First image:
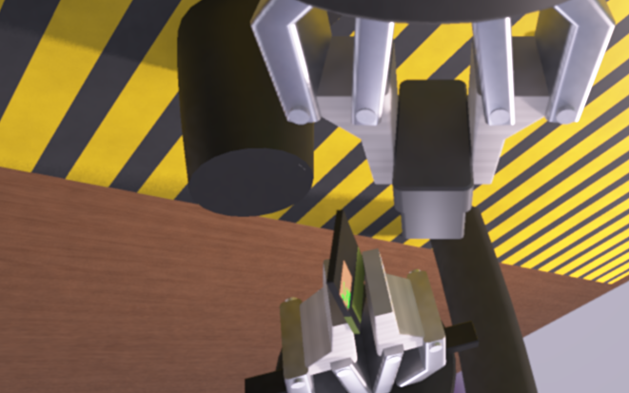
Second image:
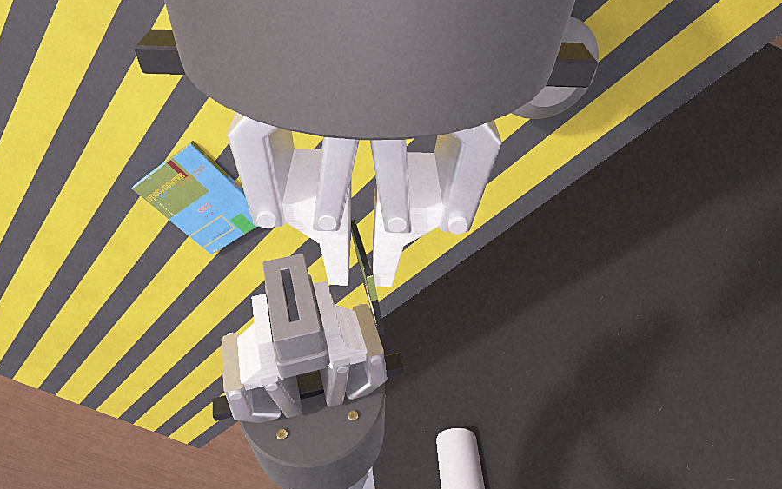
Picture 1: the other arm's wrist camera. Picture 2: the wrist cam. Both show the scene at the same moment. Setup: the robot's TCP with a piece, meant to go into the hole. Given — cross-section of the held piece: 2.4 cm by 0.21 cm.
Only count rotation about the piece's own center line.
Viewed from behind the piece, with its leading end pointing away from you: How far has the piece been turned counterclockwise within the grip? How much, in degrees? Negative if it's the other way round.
15
